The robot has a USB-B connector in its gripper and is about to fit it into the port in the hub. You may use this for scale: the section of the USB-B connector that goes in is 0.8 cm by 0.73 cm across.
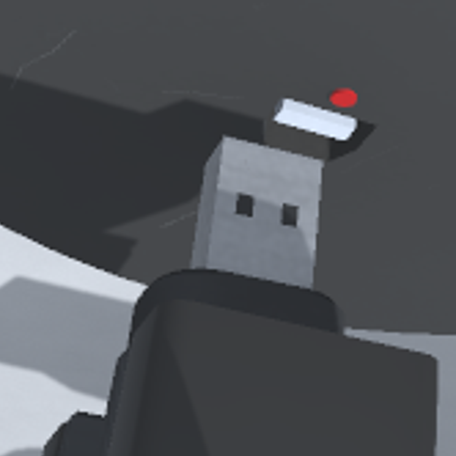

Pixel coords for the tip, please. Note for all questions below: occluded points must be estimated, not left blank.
(258, 168)
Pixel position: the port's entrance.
(313, 133)
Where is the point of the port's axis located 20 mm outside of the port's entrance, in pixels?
(280, 363)
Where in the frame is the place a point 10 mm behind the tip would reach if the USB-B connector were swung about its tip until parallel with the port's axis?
(238, 284)
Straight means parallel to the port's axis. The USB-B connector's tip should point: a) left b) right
b
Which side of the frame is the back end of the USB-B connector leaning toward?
Right
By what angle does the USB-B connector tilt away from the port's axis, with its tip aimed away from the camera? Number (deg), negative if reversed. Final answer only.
2.4
